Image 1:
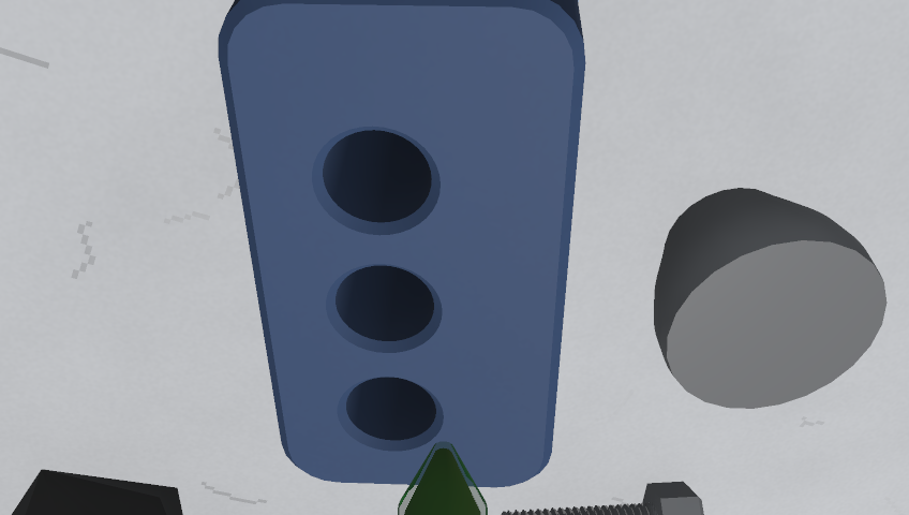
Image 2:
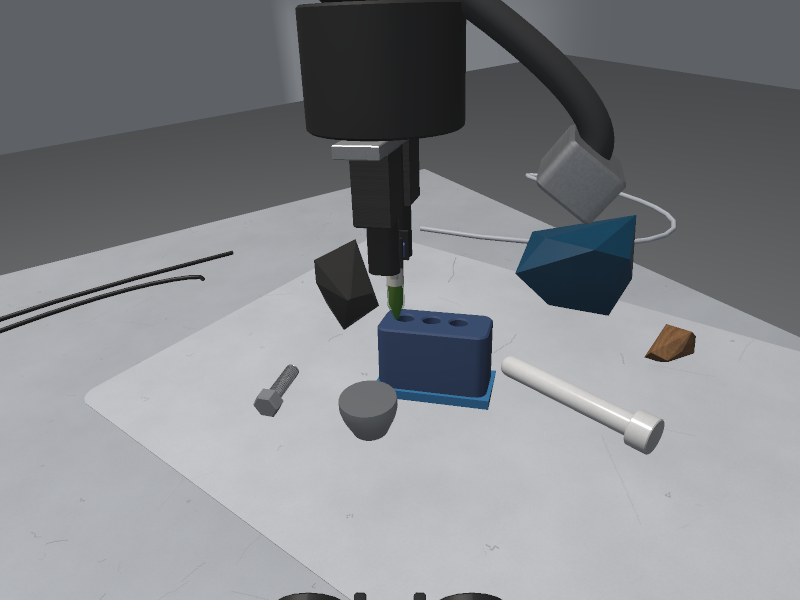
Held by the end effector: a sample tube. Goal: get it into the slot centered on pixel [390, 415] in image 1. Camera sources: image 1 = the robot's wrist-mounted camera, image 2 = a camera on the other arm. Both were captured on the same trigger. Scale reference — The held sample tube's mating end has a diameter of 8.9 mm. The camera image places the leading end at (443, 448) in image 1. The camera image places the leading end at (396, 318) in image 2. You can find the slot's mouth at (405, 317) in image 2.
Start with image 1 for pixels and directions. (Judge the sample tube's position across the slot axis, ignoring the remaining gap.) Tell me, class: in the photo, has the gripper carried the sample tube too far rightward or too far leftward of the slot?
It has carried it too far rightward.

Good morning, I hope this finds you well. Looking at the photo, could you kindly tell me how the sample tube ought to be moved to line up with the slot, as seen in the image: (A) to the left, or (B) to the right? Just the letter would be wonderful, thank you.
A

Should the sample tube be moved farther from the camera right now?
No

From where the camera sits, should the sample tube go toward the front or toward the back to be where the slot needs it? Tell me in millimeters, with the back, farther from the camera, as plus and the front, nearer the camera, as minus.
-2.8 mm

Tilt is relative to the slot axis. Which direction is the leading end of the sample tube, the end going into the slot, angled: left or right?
left
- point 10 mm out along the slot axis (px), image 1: (380, 491)
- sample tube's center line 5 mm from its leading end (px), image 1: (443, 486)
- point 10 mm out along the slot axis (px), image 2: (405, 300)
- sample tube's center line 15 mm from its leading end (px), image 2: (395, 292)
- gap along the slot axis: 1.4 mm
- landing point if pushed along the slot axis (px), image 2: (396, 321)
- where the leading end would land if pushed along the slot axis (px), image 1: (444, 438)

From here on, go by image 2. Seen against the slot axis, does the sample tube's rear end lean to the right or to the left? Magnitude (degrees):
1° left

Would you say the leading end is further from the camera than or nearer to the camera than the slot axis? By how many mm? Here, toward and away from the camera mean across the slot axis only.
4.5 mm nearer

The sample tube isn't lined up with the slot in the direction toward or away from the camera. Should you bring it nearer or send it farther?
Farther
